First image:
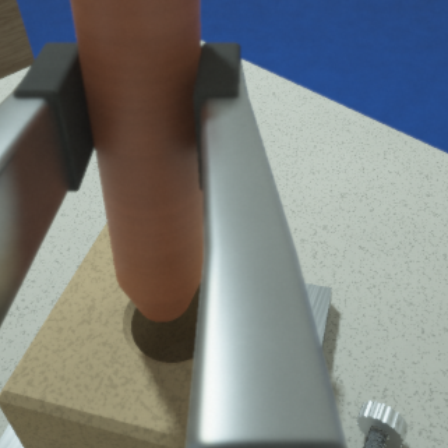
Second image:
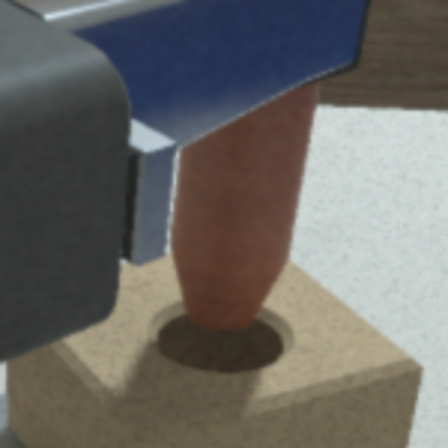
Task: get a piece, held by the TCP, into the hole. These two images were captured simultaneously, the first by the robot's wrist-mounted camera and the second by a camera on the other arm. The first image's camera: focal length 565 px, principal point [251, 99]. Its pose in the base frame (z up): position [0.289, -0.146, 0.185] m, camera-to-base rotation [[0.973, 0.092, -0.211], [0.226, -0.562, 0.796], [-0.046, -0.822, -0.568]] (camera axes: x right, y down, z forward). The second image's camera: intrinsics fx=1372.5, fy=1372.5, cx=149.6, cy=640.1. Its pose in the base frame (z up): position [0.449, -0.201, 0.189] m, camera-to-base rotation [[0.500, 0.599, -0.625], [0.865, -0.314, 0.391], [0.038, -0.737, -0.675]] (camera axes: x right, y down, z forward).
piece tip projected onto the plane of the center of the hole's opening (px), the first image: [165, 304]
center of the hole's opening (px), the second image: [220, 333]
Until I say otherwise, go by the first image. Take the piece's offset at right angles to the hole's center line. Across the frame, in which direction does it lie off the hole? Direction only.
left
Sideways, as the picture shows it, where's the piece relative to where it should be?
Too far left
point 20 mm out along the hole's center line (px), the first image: [168, 268]
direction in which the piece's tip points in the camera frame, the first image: [-0.03, 0.82, 0.57]
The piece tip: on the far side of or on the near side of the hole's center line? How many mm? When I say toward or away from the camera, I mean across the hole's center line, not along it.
4.3 mm to the far side
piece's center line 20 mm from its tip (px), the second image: [233, 223]
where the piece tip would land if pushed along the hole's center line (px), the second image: [219, 321]
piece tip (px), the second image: [220, 310]
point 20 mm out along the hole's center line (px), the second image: [228, 243]
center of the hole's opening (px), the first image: [177, 314]
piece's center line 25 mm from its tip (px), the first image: [158, 239]
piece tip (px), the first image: [164, 298]
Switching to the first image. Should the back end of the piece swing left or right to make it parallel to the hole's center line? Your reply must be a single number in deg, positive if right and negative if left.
-4
